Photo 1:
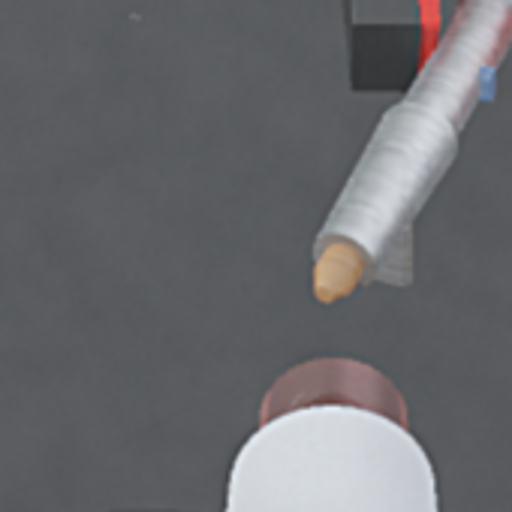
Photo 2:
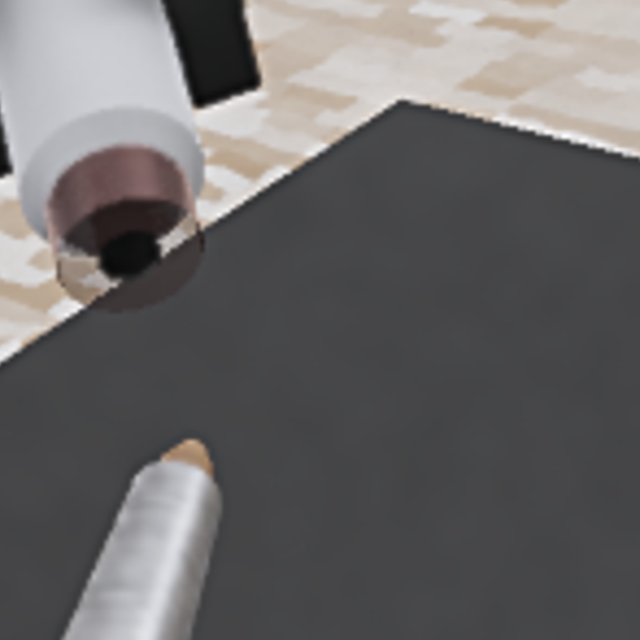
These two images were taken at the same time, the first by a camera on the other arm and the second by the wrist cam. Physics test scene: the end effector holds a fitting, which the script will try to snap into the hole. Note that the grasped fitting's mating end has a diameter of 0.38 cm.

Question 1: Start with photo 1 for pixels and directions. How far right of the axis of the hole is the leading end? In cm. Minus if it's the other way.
-0.1
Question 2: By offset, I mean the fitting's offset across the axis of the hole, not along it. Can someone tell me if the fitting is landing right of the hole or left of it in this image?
It's landing left of it.
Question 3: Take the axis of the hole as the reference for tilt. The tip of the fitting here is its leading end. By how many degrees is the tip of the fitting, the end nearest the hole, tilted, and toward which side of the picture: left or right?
22° to the left
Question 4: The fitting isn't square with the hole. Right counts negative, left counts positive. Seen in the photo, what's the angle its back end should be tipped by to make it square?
22°
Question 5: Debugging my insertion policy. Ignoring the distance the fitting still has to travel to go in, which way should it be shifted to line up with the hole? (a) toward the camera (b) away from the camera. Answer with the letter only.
a
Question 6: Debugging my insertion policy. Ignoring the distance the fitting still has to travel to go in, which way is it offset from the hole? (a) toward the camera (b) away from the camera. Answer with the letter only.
b
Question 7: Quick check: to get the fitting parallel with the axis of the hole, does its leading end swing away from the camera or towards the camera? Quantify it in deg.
12° towards
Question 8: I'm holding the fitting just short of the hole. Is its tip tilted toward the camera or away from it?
Away from the camera.
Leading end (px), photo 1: [324, 294]
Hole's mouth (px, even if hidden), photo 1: [333, 420]
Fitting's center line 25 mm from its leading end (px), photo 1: [421, 132]
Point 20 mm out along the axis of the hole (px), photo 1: [336, 271]
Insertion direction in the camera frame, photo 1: [-0.01, 0.32, -0.95]
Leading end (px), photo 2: [193, 450]
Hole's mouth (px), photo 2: [130, 256]
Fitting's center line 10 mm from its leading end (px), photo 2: [157, 554]
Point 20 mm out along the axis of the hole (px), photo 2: [181, 469]
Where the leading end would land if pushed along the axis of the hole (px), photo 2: [147, 261]
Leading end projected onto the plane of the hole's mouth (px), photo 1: [319, 431]
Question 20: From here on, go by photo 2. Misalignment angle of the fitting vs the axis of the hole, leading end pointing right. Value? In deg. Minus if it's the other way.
23
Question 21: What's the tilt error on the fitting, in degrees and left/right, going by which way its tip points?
23° right
